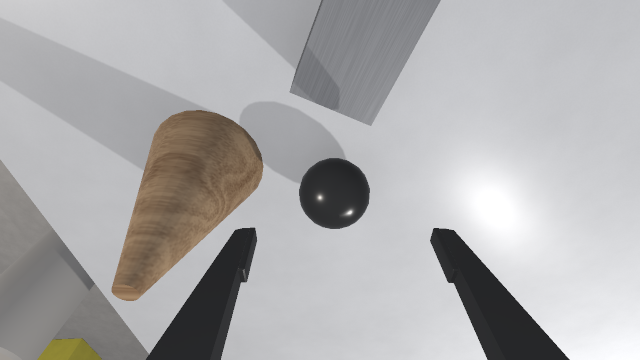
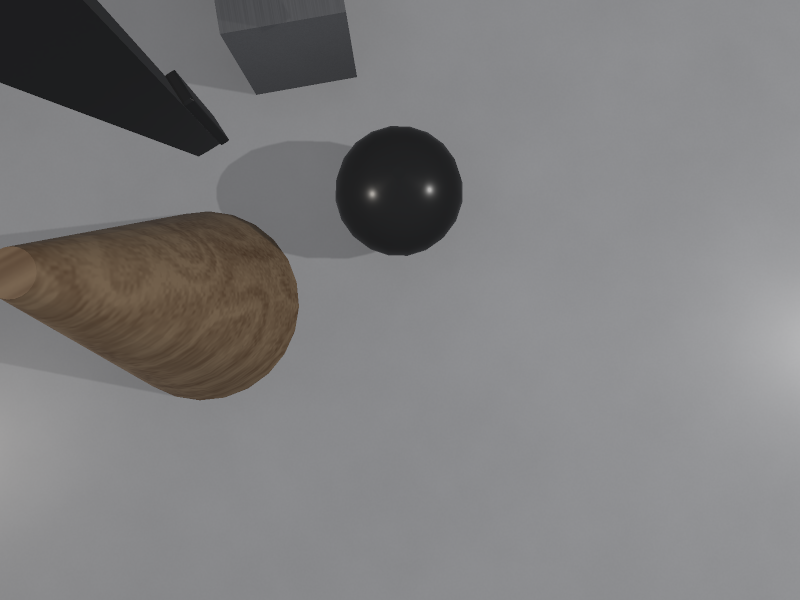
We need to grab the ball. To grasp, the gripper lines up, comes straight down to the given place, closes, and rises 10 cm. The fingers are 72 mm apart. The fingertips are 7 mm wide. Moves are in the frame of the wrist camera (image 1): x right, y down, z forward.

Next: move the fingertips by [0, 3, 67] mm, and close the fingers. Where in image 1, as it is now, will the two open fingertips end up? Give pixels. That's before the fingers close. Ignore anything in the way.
[279, 219] and [392, 219]

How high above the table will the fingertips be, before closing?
25 mm

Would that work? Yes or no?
No

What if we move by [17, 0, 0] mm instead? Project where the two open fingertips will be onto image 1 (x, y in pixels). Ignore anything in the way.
[298, 233] and [473, 233]
